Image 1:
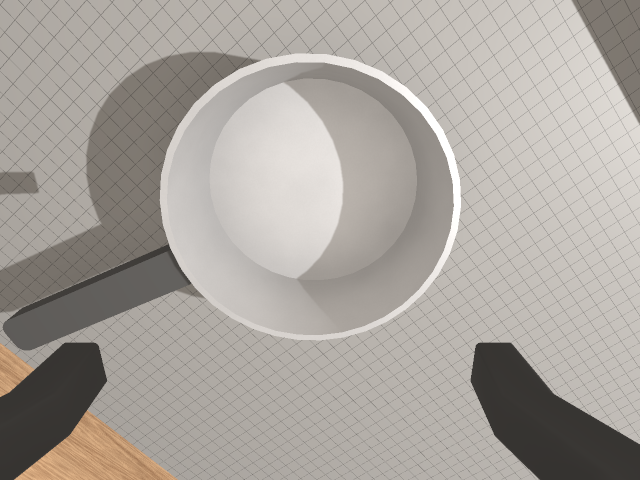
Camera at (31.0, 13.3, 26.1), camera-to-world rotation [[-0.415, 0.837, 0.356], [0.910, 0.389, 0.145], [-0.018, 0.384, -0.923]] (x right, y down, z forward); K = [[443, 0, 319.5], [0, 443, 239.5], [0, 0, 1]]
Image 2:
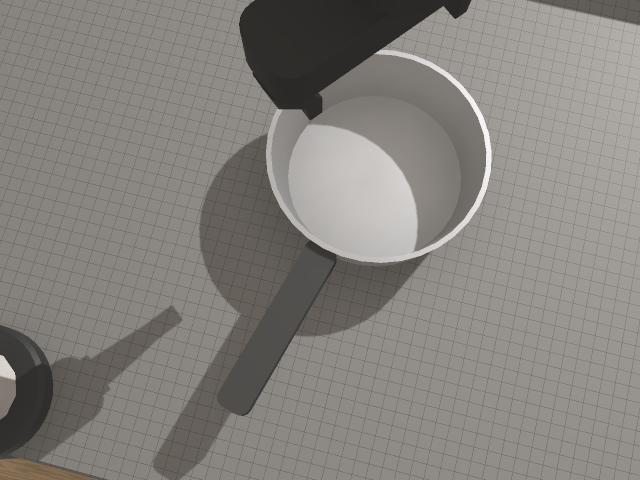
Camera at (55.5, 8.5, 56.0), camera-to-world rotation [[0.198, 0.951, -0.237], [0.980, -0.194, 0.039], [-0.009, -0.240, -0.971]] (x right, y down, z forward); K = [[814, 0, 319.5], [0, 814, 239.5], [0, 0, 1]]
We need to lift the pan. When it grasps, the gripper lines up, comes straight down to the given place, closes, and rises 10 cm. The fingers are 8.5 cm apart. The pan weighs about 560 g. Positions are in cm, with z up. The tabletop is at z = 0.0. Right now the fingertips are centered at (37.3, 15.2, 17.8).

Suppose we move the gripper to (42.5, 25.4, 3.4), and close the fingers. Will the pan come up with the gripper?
No.

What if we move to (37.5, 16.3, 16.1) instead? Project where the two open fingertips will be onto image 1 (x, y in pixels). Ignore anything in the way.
(171, 343) and (487, 343)

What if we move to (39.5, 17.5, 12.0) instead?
(221, 328) and (448, 328)

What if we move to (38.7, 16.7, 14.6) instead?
(189, 347) and (461, 347)
